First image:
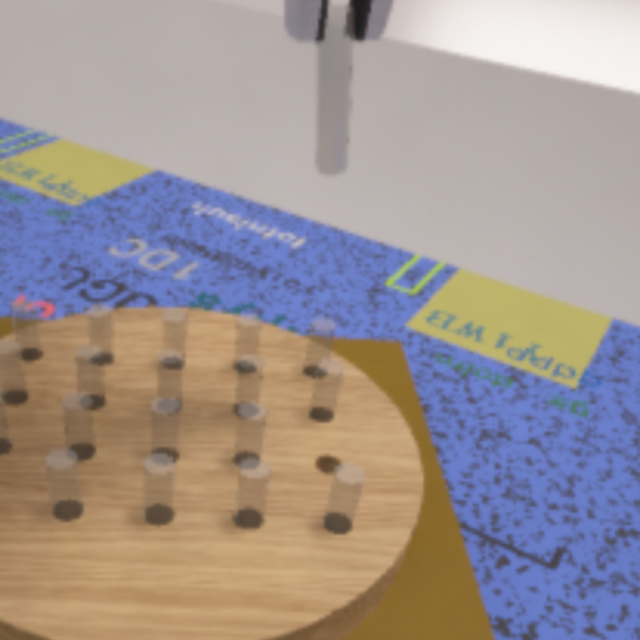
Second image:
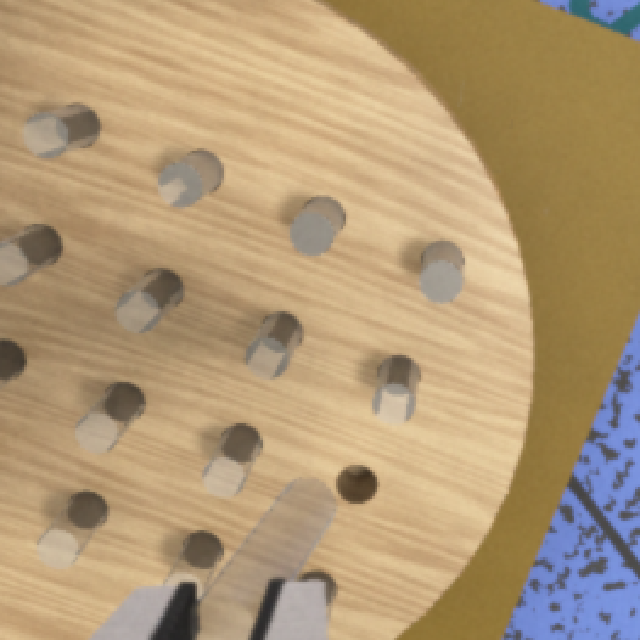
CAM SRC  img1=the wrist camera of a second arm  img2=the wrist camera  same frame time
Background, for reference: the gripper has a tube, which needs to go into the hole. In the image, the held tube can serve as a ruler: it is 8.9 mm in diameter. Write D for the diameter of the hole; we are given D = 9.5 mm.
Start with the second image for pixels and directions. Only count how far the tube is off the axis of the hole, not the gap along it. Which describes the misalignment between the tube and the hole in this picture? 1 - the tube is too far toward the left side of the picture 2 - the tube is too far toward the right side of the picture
1

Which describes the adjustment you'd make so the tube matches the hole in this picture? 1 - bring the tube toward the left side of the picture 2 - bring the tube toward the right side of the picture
2

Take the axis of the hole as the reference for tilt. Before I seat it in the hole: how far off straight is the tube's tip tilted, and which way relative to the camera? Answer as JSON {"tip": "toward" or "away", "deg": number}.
{"tip": "toward", "deg": 5}

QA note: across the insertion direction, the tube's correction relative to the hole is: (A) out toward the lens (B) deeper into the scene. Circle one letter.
B

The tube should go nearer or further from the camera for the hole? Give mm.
Further, 30 mm.

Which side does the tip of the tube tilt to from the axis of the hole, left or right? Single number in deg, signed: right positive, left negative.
9

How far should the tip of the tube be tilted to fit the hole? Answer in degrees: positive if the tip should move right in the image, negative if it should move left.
-9°

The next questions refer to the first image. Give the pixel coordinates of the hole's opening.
[328, 464]

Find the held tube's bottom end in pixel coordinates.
[331, 168]

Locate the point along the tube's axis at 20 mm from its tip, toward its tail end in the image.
[333, 89]

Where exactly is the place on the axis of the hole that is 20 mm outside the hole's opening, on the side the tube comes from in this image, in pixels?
[339, 416]

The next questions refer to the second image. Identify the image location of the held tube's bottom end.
[310, 501]

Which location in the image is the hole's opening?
[356, 484]

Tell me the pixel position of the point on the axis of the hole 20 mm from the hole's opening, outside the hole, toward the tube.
[348, 520]

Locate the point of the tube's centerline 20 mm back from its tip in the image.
[267, 563]

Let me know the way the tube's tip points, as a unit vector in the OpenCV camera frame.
[0.17, -0.24, 0.96]

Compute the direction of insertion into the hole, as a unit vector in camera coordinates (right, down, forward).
[-0.01, -0.21, 0.98]

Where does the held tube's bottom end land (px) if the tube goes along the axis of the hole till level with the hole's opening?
[356, 352]

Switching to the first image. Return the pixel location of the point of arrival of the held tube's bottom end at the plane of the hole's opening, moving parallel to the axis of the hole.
[292, 410]

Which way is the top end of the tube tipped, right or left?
It's tipped left.
